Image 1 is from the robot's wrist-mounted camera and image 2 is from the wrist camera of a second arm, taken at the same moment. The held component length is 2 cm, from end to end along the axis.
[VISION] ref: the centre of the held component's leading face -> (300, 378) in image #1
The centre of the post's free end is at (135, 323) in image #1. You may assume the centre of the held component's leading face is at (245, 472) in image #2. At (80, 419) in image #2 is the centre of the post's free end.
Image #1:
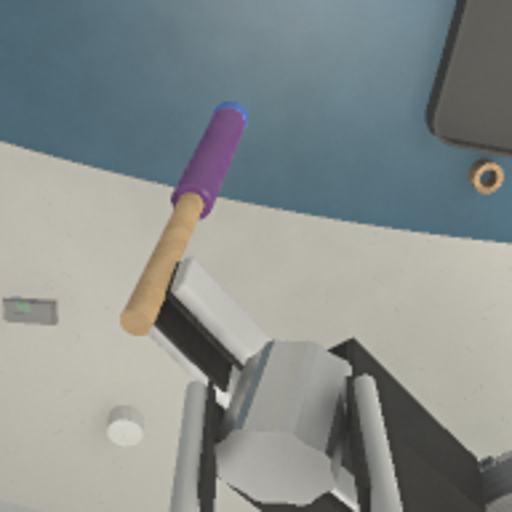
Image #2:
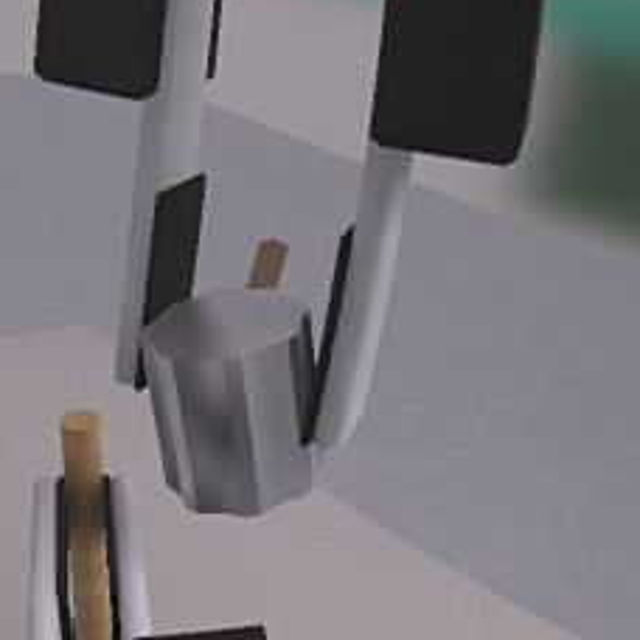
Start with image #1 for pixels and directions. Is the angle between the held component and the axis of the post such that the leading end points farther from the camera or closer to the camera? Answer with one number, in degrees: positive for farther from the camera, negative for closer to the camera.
-5

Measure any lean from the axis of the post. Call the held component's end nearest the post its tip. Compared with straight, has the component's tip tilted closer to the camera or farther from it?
Closer to the camera.

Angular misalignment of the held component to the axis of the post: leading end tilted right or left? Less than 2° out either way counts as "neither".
right

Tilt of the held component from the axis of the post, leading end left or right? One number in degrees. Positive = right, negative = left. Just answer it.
5
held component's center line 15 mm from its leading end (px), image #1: (280, 444)
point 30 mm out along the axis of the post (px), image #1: (78, 444)
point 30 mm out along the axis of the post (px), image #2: (70, 214)
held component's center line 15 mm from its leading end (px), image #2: (230, 362)
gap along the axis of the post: 3.6 mm
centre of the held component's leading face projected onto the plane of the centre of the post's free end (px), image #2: (244, 496)
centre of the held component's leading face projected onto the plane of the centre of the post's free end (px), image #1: (302, 364)
